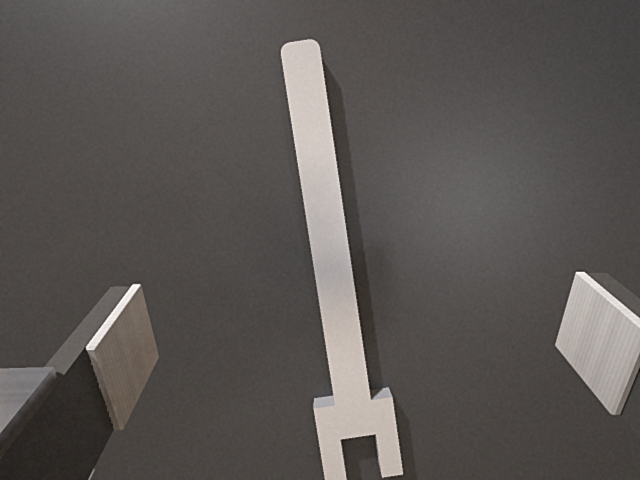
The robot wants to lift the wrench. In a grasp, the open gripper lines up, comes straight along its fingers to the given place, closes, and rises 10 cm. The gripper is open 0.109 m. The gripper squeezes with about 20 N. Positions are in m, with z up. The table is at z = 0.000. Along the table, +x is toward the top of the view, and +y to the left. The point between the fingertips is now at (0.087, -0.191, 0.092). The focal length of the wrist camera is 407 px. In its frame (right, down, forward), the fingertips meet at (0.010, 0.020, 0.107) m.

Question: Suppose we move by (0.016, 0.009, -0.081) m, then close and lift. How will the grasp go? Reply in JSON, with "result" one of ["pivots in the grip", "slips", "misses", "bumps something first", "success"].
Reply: {"result": "success"}

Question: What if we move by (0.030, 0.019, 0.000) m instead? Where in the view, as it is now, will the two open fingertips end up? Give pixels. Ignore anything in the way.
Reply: (72, 206) and (498, 194)

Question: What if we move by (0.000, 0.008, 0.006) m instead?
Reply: (108, 329) and (547, 316)

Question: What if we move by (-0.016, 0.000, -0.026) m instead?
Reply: (185, 344) and (513, 334)

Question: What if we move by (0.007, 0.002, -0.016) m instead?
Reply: (164, 283) and (524, 273)

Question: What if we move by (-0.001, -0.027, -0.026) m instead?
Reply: (267, 300) and (598, 291)

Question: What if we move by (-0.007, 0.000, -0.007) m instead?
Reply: (161, 340) and (548, 329)
